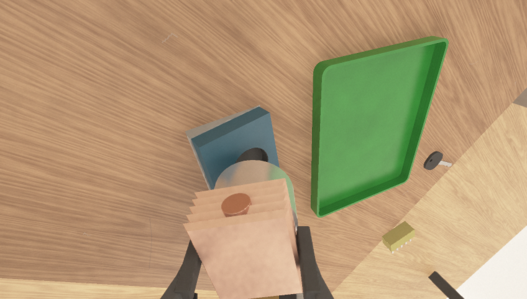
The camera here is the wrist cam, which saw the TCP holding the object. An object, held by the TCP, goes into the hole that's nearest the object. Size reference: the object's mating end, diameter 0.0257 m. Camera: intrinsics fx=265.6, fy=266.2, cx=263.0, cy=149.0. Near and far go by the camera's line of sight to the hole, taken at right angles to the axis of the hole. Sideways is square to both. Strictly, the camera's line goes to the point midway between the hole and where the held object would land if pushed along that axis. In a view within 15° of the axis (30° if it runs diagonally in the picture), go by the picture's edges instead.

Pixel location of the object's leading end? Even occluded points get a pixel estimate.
(255, 172)
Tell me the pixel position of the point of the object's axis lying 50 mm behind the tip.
(252, 223)
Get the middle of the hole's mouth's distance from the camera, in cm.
19.6 cm
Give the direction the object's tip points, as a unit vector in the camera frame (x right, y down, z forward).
[0.01, -0.50, 0.87]
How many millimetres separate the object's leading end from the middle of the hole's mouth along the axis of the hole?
6 mm
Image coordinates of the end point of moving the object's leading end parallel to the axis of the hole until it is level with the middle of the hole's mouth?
(251, 168)
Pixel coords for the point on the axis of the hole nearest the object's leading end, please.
(255, 170)
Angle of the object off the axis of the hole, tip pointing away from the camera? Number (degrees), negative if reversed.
22.7
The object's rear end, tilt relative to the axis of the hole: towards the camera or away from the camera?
Towards
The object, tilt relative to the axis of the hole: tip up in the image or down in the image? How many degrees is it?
Up, 26.7 degrees
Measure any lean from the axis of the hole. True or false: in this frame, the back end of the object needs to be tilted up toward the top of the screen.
True
